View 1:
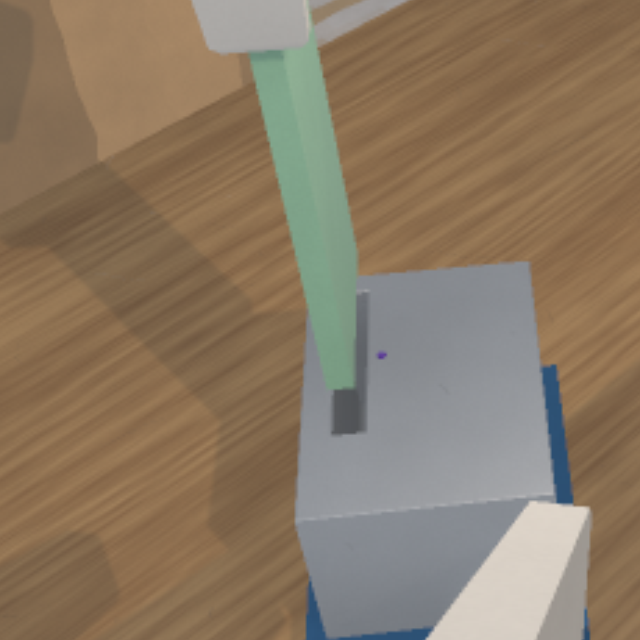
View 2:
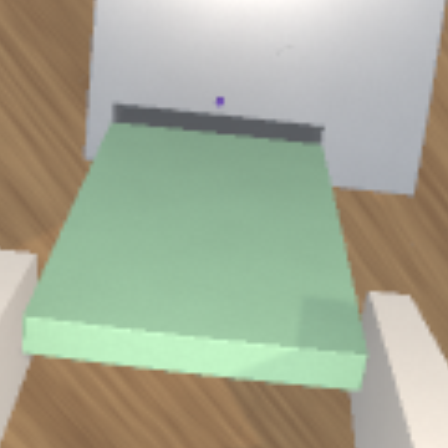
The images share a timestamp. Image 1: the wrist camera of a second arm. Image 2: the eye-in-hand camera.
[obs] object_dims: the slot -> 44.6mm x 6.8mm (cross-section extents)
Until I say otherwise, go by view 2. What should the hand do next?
It's lined up and straight, so push it straight in.
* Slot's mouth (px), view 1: (350, 358)
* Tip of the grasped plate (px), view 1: (343, 318)
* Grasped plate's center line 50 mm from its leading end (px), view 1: (299, 111)
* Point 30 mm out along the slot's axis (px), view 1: (326, 246)
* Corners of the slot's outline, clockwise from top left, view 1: (336, 293), (367, 290), (365, 431), (331, 434)
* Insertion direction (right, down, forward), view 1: [0.00, 0.72, 0.70]
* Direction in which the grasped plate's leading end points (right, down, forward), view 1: [0.00, 0.72, 0.70]
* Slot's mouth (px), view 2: (216, 131)
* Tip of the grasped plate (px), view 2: (215, 145)
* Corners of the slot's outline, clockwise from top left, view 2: (114, 104), (322, 127), (318, 157), (112, 134)
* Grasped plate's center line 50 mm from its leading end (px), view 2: (205, 241)
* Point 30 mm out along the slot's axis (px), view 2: (211, 177)
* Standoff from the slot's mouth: 11.3 mm
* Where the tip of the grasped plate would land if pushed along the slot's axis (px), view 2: (217, 129)
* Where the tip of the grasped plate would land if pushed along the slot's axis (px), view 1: (351, 358)
